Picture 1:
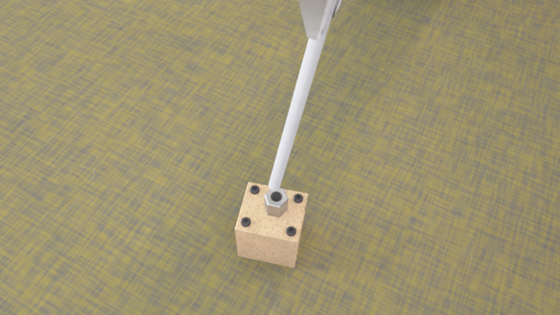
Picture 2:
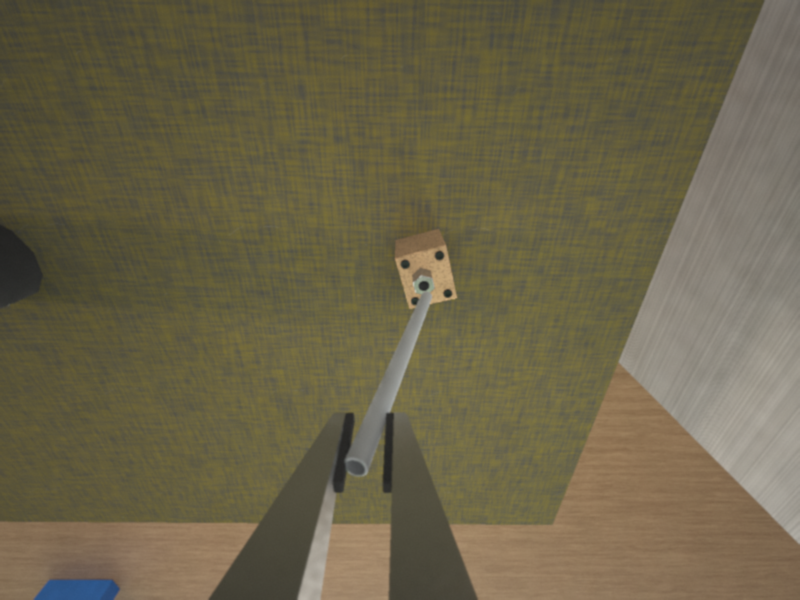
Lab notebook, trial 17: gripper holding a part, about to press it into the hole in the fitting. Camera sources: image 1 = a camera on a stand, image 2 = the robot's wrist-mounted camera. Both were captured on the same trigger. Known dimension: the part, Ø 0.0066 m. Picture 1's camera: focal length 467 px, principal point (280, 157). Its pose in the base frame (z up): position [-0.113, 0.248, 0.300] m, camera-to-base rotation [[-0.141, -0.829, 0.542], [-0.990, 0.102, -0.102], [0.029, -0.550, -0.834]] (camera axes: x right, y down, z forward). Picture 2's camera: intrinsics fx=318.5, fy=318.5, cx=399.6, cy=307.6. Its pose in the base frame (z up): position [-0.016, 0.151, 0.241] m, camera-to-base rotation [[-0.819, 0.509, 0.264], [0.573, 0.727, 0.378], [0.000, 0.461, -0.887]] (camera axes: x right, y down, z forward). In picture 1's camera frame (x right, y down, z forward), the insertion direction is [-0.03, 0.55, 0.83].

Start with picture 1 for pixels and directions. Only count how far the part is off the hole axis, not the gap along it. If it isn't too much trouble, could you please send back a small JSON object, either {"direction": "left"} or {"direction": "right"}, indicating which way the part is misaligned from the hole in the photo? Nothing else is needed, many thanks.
{"direction": "left"}
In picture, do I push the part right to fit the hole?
Yes
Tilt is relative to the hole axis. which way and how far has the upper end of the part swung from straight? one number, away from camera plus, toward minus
+10°
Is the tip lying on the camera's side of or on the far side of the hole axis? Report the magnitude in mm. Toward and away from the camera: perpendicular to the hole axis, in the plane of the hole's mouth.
camera's side, 0.2 mm
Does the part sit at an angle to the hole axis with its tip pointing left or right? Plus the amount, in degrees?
left, 9°
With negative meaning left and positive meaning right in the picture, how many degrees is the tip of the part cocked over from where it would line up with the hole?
-9°
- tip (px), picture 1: (274, 186)
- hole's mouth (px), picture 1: (276, 196)
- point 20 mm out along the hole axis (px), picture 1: (277, 179)
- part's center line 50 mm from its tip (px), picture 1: (292, 122)
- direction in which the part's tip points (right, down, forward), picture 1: [-0.19, 0.67, 0.72]
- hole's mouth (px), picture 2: (423, 285)
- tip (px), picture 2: (426, 296)
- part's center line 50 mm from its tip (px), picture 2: (410, 335)
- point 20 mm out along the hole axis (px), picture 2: (426, 299)
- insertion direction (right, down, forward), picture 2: [0.00, -0.46, 0.89]
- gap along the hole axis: 12.7 mm
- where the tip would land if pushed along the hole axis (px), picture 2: (425, 287)
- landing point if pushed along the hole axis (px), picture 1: (273, 196)
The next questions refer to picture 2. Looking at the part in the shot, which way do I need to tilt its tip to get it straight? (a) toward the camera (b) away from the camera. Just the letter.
a
